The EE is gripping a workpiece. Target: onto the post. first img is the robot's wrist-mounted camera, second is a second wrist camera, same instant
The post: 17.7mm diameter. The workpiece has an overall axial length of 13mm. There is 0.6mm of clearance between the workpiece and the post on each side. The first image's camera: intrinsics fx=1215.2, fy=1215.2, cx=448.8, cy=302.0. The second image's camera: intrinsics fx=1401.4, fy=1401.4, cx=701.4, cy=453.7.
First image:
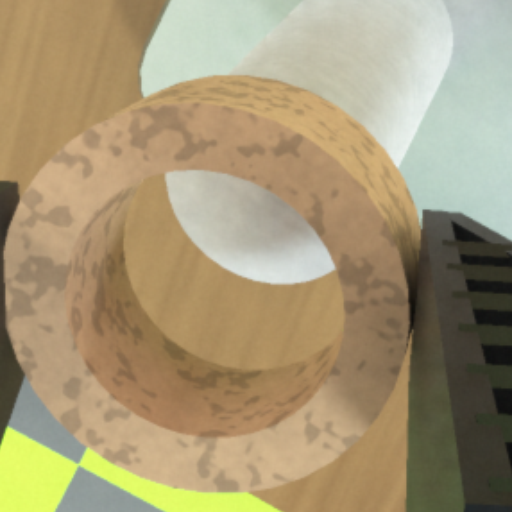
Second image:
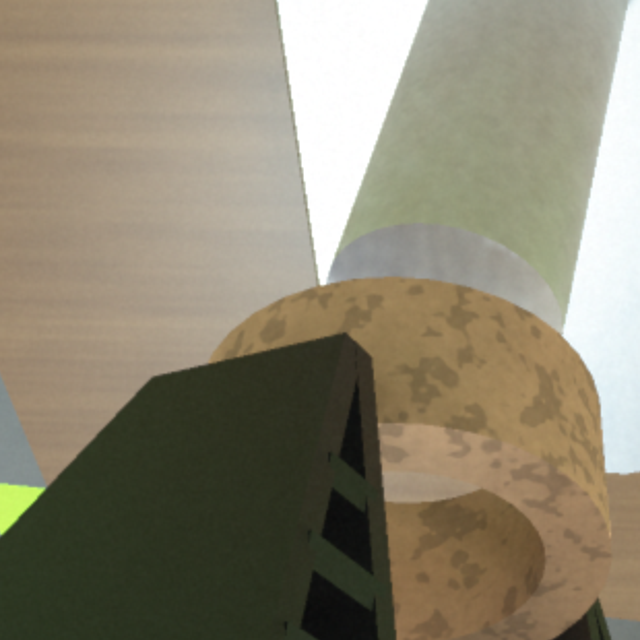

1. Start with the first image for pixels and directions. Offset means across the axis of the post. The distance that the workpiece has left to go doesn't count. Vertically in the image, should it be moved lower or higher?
Higher
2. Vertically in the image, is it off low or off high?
Low
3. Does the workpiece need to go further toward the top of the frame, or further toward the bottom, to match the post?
Further toward the top
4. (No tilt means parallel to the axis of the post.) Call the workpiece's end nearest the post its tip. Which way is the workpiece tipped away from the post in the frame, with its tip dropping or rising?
dropping
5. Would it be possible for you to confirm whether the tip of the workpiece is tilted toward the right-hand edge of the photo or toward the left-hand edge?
It is tilted toward the left-hand edge.
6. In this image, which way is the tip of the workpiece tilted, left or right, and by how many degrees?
Left, 5 degrees
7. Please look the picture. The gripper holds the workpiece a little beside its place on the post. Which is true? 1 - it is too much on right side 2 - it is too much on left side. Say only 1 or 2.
1
